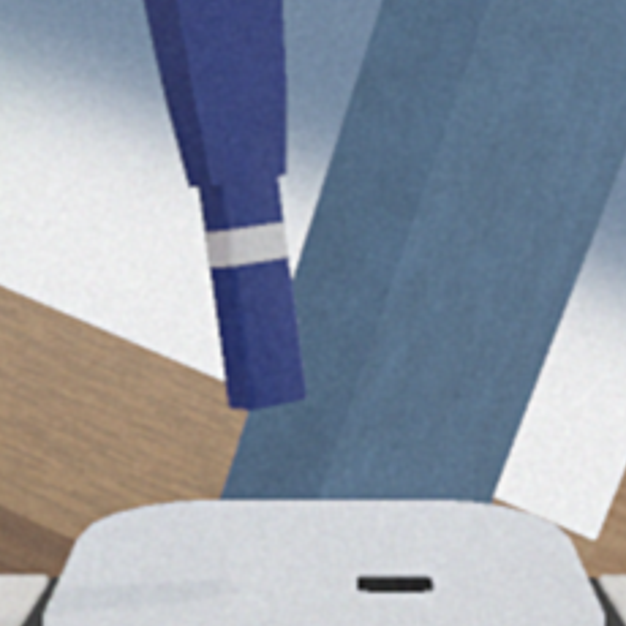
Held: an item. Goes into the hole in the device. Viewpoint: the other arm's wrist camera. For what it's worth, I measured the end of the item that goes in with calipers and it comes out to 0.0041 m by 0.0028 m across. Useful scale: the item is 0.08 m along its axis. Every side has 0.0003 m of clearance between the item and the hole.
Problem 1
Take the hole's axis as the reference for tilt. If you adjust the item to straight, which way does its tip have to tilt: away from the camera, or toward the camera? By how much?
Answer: Away from the camera, 5 degrees

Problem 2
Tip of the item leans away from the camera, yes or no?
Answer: No

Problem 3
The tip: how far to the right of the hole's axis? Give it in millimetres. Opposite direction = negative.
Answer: -7.4

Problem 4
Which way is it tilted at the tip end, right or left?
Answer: right

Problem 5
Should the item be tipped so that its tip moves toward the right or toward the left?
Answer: Its tip should move toward the left.

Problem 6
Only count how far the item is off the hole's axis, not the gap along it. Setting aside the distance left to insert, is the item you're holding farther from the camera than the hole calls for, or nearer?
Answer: Farther

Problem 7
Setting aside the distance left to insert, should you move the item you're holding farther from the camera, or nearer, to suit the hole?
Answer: Nearer

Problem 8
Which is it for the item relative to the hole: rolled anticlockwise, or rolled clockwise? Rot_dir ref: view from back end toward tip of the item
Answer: anticlockwise

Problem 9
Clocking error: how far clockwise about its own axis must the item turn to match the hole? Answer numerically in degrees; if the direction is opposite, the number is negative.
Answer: 35
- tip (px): [267, 404]
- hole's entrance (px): [395, 583]
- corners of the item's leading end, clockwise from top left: [225, 409], [283, 397], [310, 398], [251, 411]
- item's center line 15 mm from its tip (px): [231, 131]
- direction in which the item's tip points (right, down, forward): [0.13, 0.95, 0.29]
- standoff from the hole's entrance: 10.4 mm
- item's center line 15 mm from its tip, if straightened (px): [264, 129]
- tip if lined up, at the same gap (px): [397, 408]
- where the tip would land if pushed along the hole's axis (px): [270, 577]
